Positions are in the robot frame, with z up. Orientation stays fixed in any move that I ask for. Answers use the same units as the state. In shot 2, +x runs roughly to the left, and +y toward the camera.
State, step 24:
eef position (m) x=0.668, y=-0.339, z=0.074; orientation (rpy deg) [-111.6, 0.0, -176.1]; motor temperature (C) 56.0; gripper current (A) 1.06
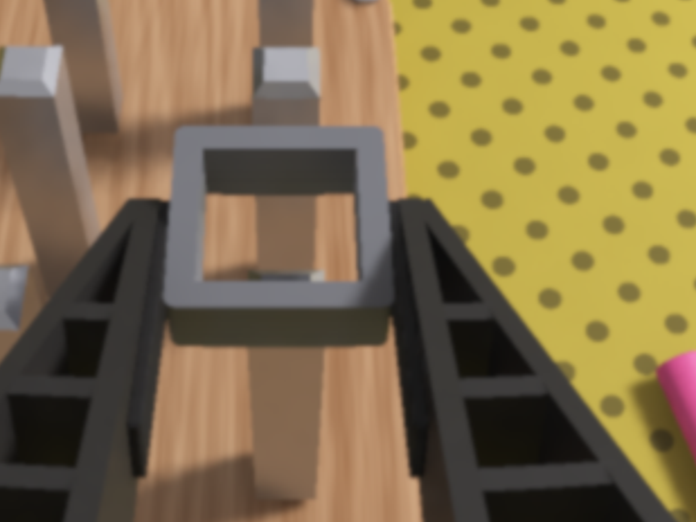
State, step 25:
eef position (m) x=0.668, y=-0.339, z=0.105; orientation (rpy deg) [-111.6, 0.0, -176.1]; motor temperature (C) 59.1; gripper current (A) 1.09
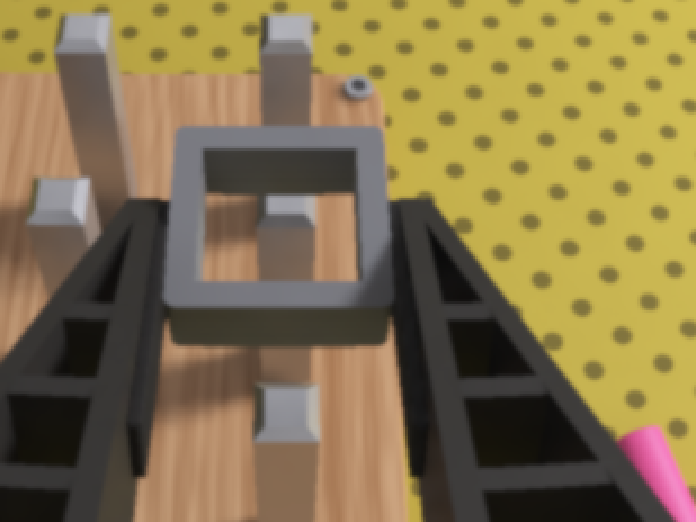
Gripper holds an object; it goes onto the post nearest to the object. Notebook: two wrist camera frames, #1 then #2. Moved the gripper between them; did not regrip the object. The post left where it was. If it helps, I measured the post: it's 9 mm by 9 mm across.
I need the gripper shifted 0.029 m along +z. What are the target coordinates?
x=0.668, y=-0.339, z=0.134

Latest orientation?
[-111.6, 0.0, -176.1]

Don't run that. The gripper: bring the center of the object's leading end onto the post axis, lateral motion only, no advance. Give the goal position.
x=0.667, y=-0.338, z=0.105
